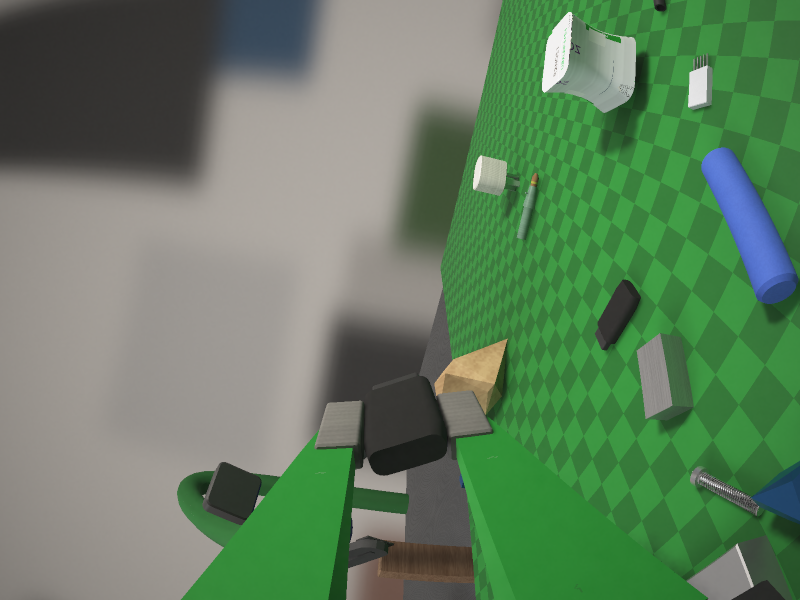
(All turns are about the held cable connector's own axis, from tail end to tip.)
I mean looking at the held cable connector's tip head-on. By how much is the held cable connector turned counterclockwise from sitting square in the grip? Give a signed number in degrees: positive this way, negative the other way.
-13
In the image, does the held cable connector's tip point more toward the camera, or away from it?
away
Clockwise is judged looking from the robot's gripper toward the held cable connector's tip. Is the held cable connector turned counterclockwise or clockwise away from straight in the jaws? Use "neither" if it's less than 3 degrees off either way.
counterclockwise
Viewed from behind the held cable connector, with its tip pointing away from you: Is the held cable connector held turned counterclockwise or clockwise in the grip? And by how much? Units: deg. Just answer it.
counterclockwise, 13 degrees
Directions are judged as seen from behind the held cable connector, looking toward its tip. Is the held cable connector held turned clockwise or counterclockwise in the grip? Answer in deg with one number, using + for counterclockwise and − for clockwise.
13
